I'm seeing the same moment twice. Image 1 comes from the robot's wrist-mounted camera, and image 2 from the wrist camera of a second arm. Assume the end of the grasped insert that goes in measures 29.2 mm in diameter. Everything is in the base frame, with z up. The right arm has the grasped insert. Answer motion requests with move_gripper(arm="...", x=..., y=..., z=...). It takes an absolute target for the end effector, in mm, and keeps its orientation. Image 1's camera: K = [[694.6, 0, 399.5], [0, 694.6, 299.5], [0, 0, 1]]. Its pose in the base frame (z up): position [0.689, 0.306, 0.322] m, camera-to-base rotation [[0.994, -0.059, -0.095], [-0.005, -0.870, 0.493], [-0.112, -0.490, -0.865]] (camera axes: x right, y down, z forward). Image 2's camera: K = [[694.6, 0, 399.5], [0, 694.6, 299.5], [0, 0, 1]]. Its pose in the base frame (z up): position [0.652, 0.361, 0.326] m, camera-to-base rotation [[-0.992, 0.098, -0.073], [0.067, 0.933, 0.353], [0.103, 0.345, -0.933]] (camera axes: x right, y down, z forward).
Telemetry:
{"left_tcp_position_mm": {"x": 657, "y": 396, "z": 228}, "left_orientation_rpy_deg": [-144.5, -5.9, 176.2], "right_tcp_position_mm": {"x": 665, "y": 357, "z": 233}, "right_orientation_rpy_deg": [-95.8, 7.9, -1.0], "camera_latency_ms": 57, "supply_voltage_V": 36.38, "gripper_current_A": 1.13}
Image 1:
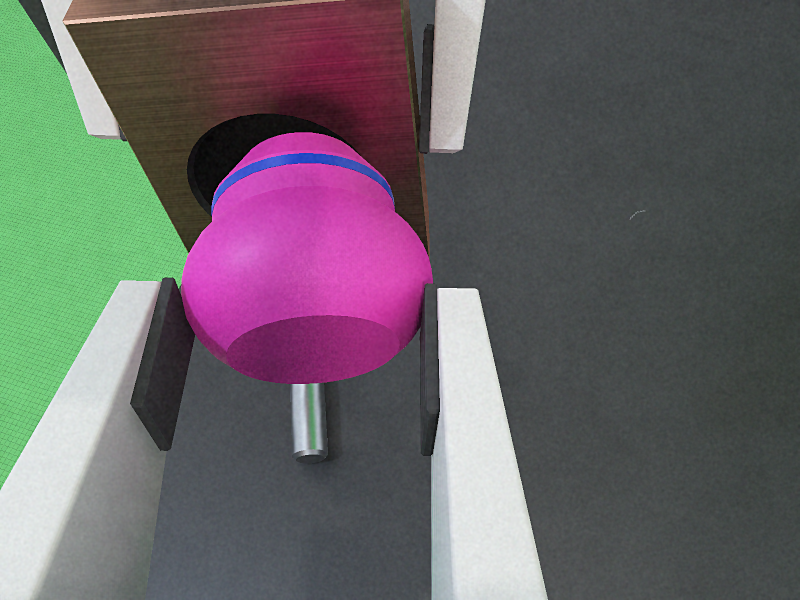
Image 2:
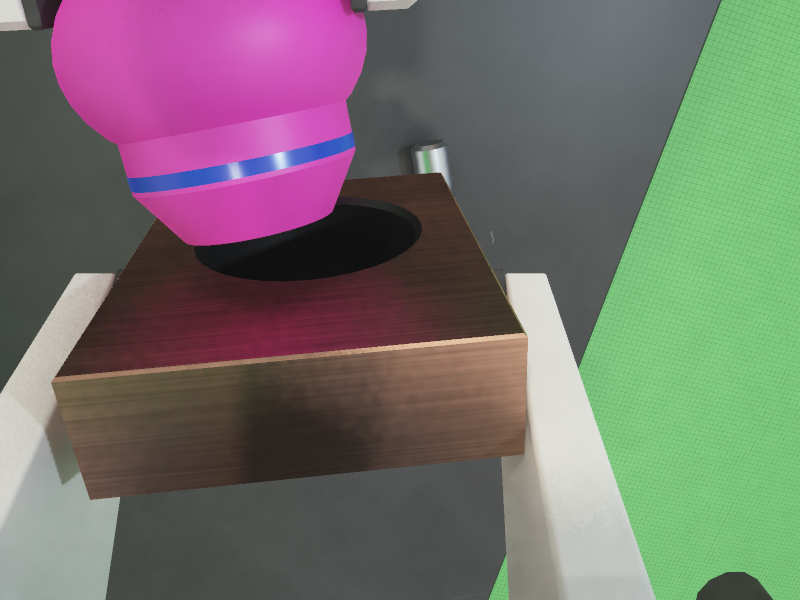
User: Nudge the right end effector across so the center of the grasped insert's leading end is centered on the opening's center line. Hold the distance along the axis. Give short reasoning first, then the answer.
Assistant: Now at {"x": 665, "y": 357, "z": 233}
Move by {"x": -6, "y": -1, "z": -8}
x: 665 - 6 = 659
y: 357 - 1 = 356
z: 233 - 8 = 225
So: move_gripper(arm="right", x=659, y=356, z=225)
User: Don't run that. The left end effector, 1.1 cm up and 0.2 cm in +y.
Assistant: move_gripper(arm="left", x=657, y=398, z=239)
